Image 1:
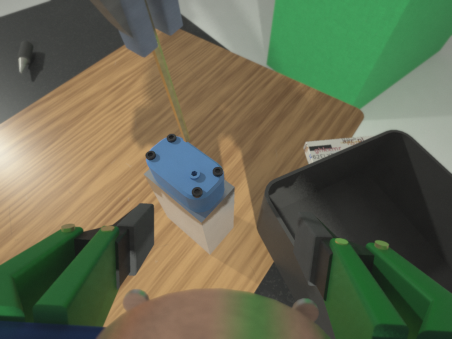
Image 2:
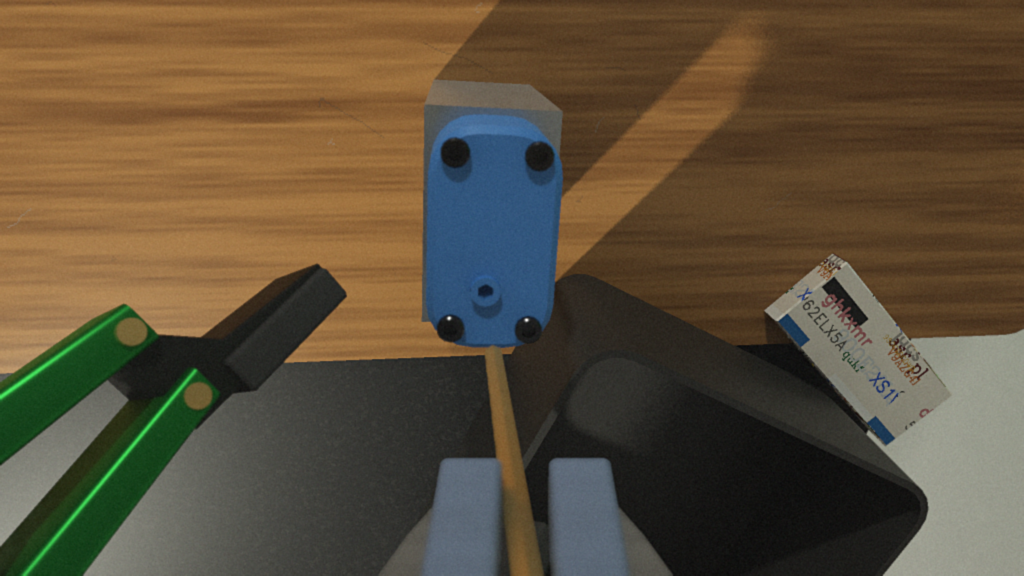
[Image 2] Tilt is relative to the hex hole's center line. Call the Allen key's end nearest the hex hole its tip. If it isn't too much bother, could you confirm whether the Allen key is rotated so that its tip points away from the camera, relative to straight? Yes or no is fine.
Yes
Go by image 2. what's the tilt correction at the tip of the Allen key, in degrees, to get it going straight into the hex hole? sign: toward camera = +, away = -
+6.4°
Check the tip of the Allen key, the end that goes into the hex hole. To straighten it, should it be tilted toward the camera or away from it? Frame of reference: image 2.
Toward the camera
